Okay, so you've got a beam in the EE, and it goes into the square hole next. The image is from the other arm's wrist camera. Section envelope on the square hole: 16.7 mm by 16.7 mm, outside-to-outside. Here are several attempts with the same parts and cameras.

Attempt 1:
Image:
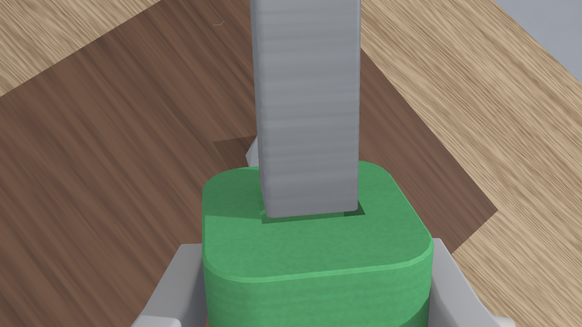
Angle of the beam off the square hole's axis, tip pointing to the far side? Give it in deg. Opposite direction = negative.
0.0
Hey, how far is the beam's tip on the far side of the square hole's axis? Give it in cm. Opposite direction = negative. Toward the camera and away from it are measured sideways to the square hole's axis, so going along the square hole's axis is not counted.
0.00
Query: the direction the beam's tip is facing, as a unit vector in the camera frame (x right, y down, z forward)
[0.02, 0.91, 0.41]

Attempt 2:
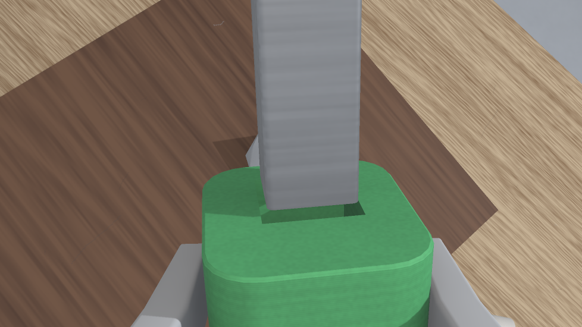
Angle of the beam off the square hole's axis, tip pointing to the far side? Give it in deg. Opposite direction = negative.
-0.1
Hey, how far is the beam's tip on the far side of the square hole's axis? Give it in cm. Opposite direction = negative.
0.06
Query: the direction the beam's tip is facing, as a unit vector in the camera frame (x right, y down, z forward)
[0.02, 0.91, 0.41]

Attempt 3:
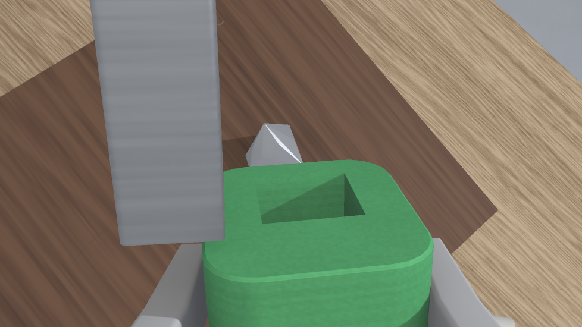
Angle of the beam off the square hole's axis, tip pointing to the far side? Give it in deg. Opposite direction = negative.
0.3
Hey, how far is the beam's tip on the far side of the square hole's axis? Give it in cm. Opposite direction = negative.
-0.82
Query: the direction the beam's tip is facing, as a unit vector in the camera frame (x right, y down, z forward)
[-0.01, 0.91, 0.41]

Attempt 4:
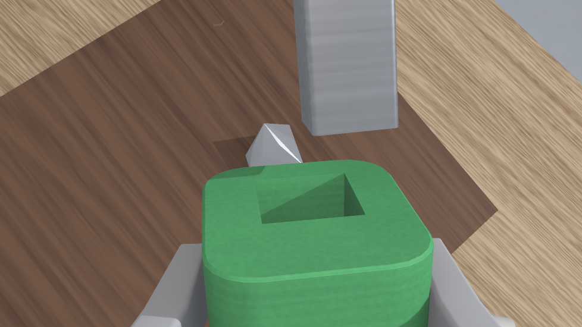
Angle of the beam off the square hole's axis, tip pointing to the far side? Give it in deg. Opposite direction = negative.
-7.4
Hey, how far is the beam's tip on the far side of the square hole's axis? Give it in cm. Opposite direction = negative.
1.04
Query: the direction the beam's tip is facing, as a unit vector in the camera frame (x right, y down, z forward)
[0.07, 0.96, 0.28]

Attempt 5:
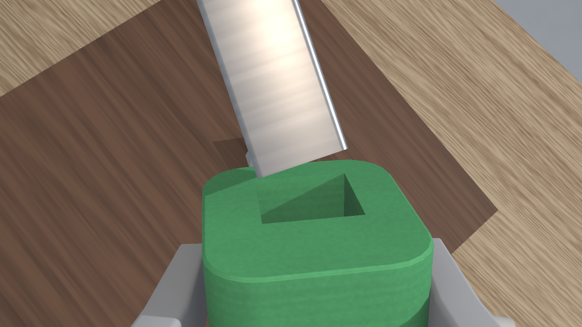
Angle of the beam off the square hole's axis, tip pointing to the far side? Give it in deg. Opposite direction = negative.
-21.5
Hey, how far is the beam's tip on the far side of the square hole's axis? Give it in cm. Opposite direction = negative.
-0.01
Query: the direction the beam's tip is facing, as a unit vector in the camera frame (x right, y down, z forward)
[0.32, 0.95, 0.04]

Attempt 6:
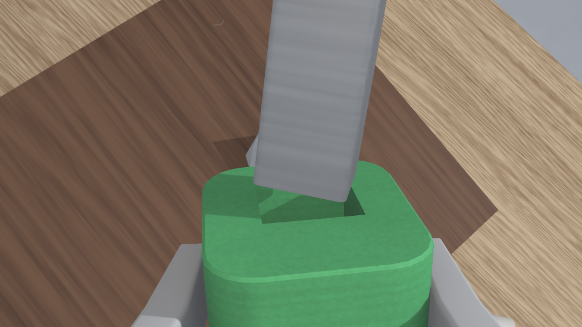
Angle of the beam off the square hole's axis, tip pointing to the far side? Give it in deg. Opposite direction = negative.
-1.9
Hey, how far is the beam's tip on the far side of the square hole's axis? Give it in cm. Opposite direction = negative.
-0.16
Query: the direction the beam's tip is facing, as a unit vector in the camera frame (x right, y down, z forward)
[-0.13, 0.92, 0.37]

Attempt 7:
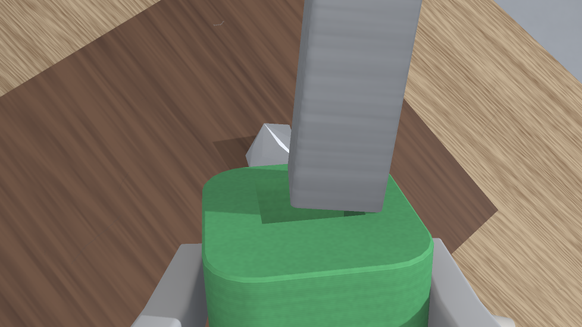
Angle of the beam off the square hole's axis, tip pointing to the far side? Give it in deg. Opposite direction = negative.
4.3
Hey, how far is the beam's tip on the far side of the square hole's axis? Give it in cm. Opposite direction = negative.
0.04
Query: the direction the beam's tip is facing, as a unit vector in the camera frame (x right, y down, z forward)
[-0.10, 0.87, 0.47]

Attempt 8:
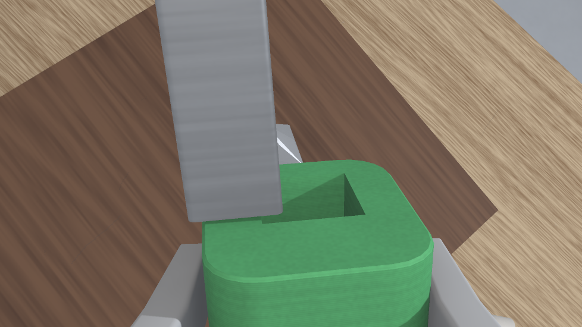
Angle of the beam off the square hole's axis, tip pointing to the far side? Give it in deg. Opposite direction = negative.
0.1
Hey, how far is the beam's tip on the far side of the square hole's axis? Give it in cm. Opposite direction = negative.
-0.11
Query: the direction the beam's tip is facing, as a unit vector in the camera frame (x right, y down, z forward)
[0.06, 0.91, 0.41]
